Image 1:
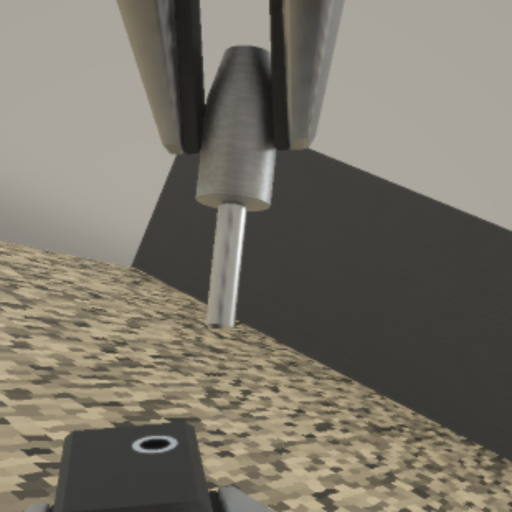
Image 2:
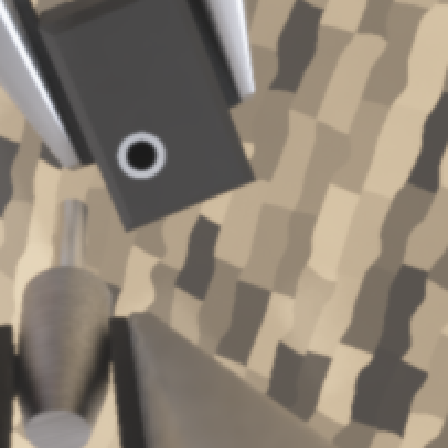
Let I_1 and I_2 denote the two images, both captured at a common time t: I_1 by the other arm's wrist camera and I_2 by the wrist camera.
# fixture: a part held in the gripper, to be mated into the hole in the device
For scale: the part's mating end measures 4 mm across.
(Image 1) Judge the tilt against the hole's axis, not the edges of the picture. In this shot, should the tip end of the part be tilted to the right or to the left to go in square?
It should be tilted to the right.
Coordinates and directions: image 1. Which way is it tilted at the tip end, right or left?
left
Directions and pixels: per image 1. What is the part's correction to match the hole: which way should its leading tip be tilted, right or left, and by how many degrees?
Right, 10 degrees
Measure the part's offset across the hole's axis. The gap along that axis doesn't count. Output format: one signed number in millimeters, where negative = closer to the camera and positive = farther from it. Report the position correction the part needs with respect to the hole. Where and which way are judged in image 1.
0.6
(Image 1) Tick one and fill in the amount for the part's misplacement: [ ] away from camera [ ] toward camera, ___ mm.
Toward camera, 0.6 mm
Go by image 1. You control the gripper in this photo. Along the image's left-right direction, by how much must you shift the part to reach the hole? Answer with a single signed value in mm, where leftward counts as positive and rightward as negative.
+10.3 mm
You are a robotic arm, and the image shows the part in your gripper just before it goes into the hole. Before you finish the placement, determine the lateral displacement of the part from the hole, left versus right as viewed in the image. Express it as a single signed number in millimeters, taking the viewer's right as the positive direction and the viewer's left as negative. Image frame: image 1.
+10.3 mm
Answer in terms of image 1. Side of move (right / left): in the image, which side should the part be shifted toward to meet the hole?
Left
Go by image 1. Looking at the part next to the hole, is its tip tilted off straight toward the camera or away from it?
Its tip is tilted off toward the camera.
